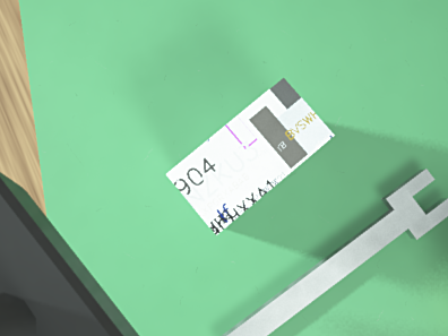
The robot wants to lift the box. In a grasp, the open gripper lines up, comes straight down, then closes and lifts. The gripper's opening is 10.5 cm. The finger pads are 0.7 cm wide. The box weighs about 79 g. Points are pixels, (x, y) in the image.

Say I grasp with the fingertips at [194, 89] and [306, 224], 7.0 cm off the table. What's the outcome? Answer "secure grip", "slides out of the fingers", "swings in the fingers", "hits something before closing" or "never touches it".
secure grip
